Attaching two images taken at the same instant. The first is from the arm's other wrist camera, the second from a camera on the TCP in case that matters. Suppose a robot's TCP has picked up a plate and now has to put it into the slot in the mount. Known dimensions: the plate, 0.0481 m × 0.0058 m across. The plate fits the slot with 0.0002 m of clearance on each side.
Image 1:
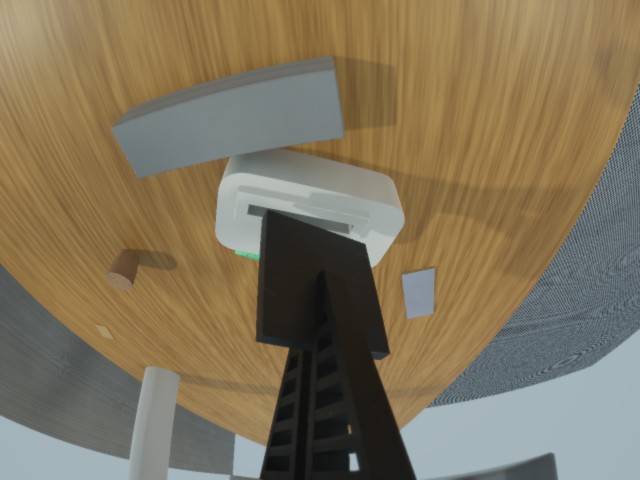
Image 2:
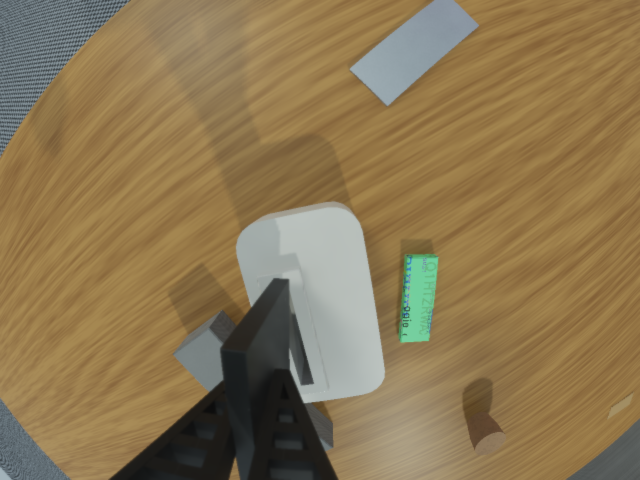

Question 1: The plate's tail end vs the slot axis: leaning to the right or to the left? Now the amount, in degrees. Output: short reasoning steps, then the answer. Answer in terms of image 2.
Leading end at (282, 337)
50 mm back along its center line: (247, 423)
If it were straight, that would be at (256, 431)
The difference has a component of 11.1 px to the left
At about 4.01 px/mm, that's 11.1 / 4.01 = 2.8 mm
Its tail end leans asin(2.8 / 50) = 3° that way, so its leading end points to the right
=> 3° left
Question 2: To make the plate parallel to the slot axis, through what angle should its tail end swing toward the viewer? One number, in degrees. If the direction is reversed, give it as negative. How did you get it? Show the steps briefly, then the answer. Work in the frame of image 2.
Leading end at (282, 337)
50 mm back along its center line: (247, 423)
If it were straight, that would be at (256, 431)
The difference has a component of 4.7 px toward the viewer
At about 2.53 px/mm, that's 4.7 / 2.53 = 1.9 mm
Its tail end leans asin(1.9 / 50) = 2° that way, so its leading end points away from the viewer
=> -2
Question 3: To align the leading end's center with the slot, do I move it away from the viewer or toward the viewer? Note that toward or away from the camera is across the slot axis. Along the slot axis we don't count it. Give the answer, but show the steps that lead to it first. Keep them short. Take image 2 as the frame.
Image 2: leading end at (282, 337), slot at (294, 339)
Image 1: leading end at (316, 231), slot at (301, 219)
Let g be the gap along the axis, d the offset away from image 2's camera, and s the offset to the right in image 2
s ≈ -5.1 mm
In image 2 it looks 0.1 mm out along the axis: 0.51 g + 0.86 d + 0.03 s = 0.1
In image 1 it looks 4.9 mm out along the axis: 0.69 g - 0.44 d + 0.57 s = 4.9
Solving: g = 8.3 mm, d = -4.7 mm
=> away
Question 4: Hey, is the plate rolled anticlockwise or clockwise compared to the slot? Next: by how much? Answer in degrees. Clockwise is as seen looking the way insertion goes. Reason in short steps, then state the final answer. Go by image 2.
Across its leading end, its midline runs from (274, 337) to (289, 338)
Matched to the slot, that would run from (275, 338) to (289, 336)
So it's rolled about 13° clockwise
=> 13° clockwise
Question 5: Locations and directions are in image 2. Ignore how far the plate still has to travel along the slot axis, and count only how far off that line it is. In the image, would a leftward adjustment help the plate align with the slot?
No
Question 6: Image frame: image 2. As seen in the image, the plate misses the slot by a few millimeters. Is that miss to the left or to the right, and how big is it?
To the left, 5.1 mm
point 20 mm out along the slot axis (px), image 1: (300, 253)
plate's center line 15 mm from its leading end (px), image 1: (319, 258)
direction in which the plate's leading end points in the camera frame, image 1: [-0.08, -0.72, 0.69]
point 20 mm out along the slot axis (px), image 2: (289, 367)
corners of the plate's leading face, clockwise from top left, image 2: (273, 277), (289, 278), (290, 388), (276, 387)
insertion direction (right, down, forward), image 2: [0.03, -0.21, 0.98]
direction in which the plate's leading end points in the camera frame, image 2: [0.07, -0.16, 0.98]
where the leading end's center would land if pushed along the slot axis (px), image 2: (284, 327)
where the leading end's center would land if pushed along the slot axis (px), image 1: (316, 218)
